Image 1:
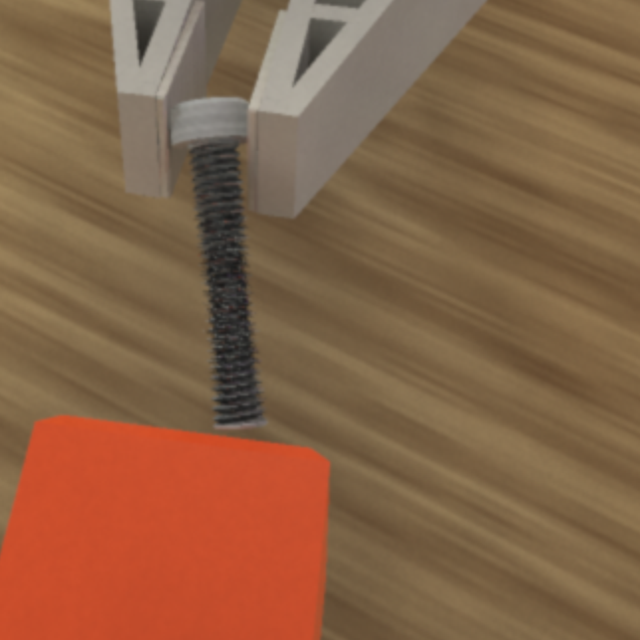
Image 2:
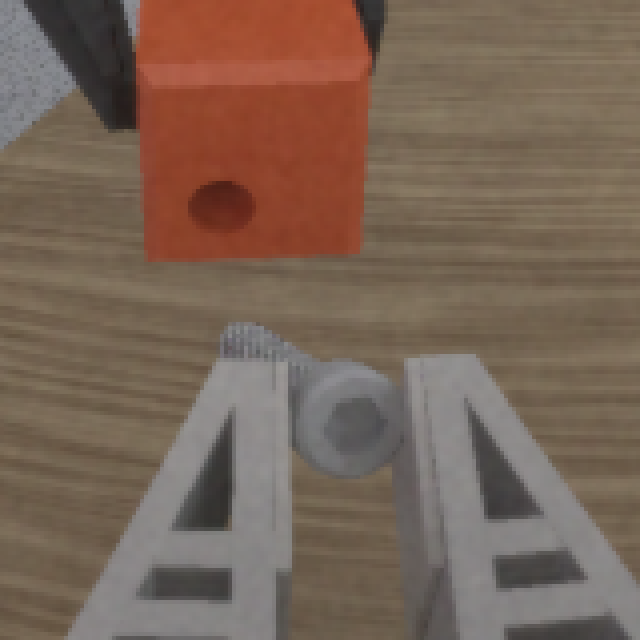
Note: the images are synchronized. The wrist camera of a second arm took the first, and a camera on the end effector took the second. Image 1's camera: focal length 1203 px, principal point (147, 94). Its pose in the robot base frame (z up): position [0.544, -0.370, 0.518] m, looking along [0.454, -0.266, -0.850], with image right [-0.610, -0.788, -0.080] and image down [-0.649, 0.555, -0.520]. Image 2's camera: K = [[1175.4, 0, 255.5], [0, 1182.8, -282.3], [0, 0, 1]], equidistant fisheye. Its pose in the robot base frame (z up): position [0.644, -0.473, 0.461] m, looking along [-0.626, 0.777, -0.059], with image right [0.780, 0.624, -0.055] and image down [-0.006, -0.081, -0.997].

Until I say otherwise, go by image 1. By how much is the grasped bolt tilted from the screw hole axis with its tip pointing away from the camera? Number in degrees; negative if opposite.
+30

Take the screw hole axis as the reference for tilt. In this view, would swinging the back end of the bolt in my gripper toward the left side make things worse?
Yes

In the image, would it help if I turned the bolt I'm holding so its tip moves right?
No

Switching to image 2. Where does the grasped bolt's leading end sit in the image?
(243, 347)

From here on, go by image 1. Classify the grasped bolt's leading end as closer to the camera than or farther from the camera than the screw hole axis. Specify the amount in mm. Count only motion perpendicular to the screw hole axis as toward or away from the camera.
9.5 mm farther

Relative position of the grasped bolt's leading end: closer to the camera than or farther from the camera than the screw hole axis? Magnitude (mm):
9.5 mm farther

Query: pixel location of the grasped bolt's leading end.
(240, 426)

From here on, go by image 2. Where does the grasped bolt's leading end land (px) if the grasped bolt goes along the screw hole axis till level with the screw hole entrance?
(236, 272)

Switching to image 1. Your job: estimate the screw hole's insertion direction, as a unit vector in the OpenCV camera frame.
[-0.19, 0.75, -0.63]

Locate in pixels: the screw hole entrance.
(235, 511)

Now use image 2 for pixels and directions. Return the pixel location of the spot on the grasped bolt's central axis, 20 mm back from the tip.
(298, 386)

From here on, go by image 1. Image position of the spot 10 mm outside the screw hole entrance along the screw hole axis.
(249, 413)

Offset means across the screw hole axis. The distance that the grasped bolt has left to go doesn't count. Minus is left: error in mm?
-0.7 mm

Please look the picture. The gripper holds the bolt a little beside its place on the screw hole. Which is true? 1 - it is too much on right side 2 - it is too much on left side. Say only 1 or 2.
2

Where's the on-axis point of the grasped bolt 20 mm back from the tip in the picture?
(222, 239)

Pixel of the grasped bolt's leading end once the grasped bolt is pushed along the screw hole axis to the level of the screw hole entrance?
(223, 545)

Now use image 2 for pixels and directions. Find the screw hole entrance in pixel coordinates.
(221, 208)

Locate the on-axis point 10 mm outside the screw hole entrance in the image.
(225, 264)

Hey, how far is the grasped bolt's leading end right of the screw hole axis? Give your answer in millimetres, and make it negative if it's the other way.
+1.1
